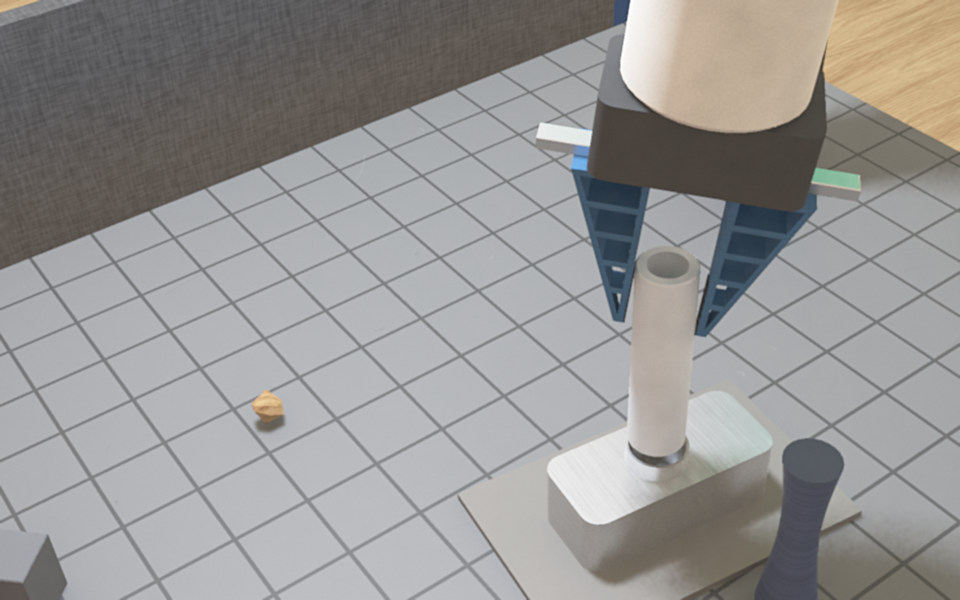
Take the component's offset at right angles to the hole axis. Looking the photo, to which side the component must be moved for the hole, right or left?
Right
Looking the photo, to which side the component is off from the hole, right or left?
Left
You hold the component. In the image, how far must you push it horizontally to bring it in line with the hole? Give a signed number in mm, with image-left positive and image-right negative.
-1.0 mm
